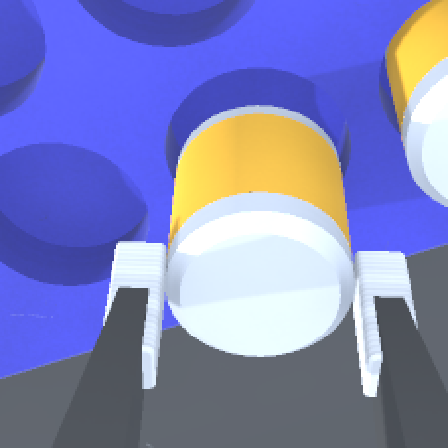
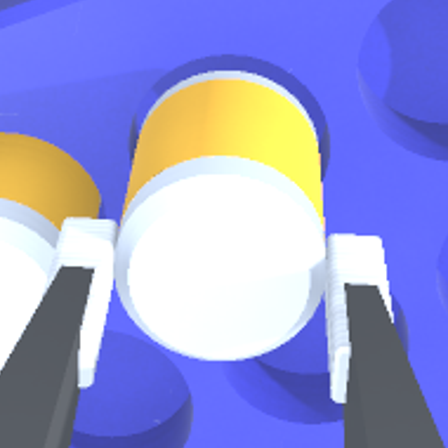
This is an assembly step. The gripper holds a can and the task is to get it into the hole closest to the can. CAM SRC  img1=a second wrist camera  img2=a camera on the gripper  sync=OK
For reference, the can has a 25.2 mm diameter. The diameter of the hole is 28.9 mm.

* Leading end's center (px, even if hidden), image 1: [258, 169]

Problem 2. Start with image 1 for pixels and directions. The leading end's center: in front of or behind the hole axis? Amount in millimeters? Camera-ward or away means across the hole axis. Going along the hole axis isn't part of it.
1.7 mm behind
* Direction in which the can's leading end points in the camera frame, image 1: [0.01, -0.61, 0.79]
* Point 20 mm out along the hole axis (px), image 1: [258, 228]
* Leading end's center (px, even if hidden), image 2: [228, 145]
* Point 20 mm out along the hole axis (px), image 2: [224, 229]
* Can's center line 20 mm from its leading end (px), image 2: [222, 228]
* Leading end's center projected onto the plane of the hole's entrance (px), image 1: [258, 160]
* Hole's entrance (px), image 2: [229, 147]
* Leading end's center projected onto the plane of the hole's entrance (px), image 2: [229, 136]
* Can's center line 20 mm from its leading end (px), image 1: [259, 249]

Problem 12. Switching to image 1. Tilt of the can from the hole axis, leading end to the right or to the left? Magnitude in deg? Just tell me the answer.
0°
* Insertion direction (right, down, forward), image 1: [0.01, -0.61, 0.79]
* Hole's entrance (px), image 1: [258, 151]
